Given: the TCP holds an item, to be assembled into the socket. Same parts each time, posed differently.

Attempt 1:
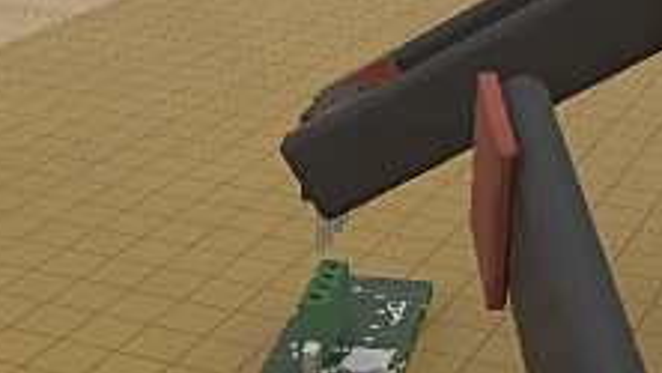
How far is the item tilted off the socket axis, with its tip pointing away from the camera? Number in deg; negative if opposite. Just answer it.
-0.4
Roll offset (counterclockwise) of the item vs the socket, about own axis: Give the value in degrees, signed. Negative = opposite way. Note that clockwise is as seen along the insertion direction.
-4.7
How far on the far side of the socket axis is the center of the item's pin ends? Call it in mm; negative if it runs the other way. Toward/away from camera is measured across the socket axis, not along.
0.0
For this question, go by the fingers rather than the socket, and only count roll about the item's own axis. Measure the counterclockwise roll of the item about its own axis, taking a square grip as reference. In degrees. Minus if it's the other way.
-4.7
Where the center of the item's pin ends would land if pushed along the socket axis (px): [333, 280]

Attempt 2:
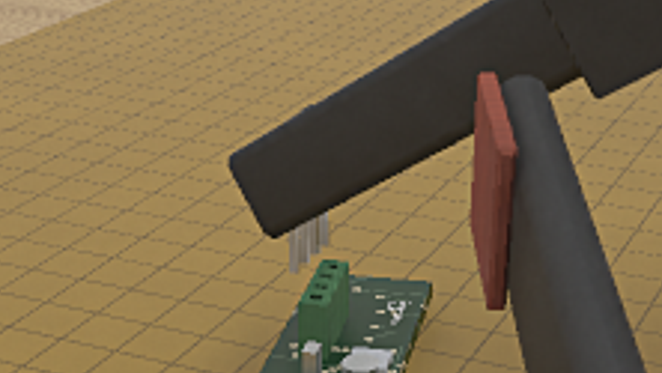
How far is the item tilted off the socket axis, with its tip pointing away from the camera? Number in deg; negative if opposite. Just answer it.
-2.5
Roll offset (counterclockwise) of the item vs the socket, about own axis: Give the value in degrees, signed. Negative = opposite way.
-8.9
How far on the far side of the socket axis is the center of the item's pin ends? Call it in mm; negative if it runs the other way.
-3.6
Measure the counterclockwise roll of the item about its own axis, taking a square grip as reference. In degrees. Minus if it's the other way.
+10.5
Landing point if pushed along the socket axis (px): [310, 288]

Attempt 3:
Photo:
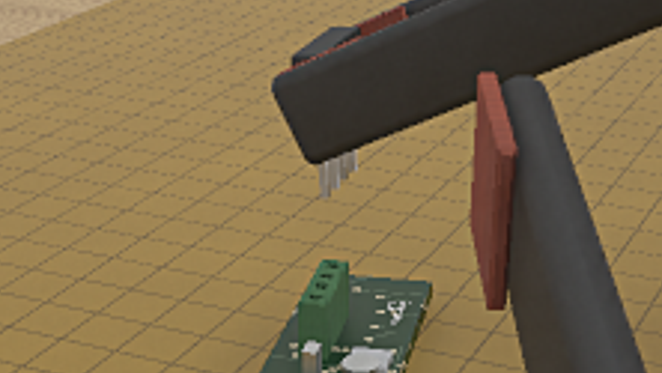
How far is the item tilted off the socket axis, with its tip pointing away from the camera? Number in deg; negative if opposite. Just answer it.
-1.3
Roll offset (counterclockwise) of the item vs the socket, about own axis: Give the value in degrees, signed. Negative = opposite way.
-7.2
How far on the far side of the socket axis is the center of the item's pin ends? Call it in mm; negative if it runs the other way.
-3.2
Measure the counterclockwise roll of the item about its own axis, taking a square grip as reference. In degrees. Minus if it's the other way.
-0.1
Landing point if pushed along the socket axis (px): [340, 286]

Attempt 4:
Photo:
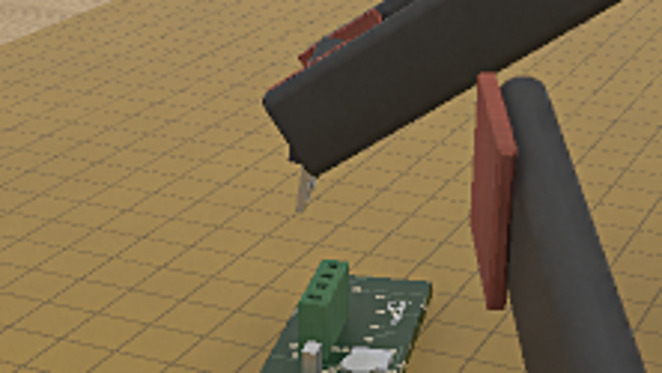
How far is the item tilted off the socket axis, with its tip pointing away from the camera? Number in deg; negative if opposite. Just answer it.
+6.5
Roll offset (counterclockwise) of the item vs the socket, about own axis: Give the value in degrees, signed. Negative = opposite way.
+2.0
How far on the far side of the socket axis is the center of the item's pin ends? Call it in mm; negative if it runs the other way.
-3.5
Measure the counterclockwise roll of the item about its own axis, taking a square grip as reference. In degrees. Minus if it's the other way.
+2.6
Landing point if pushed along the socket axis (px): [309, 287]

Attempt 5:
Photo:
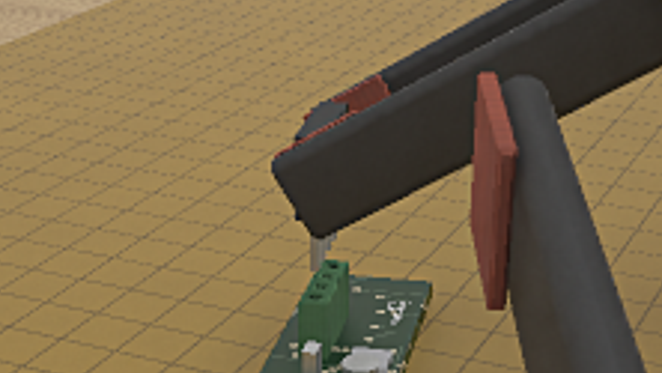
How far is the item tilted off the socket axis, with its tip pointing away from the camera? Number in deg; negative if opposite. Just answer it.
0.0
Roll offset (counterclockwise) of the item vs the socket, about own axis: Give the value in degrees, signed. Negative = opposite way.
0.0
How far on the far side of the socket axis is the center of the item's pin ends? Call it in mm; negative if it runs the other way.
0.0
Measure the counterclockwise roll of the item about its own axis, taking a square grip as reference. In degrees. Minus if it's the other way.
0.0
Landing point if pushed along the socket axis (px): [324, 280]

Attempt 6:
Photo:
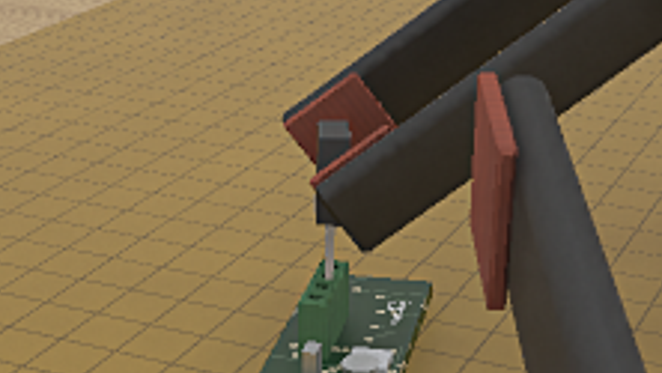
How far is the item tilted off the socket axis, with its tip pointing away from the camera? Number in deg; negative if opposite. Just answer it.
-9.8
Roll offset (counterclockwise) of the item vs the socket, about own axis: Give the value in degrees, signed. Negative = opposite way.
+13.0
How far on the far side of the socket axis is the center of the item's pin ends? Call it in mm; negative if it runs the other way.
+2.2
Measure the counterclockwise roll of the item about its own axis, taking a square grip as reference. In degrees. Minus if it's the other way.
-13.0
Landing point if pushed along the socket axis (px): [328, 275]

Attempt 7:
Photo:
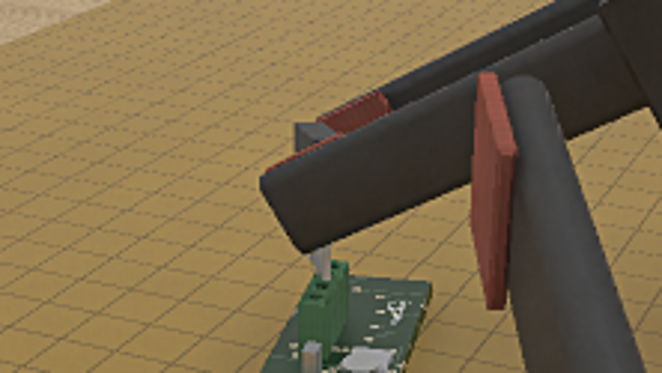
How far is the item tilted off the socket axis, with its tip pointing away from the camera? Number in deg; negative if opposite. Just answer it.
-9.7
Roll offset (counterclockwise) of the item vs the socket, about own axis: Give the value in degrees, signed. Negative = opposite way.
+23.8
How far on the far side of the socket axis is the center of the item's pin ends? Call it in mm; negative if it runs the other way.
+1.7
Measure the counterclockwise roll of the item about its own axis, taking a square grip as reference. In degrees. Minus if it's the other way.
+31.7
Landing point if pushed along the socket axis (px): [318, 276]

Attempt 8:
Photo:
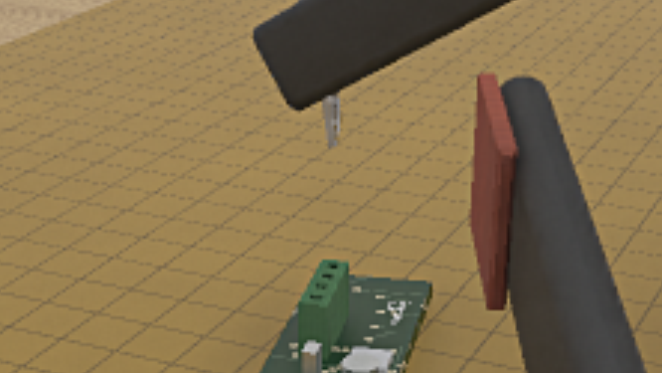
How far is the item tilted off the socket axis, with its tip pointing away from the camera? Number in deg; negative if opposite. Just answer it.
-1.9
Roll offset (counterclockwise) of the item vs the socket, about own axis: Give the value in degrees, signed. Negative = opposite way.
+8.1
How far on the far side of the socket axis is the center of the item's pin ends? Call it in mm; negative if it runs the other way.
+5.9
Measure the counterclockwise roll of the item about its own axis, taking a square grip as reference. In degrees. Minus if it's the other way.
+23.2
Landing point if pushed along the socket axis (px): [336, 268]
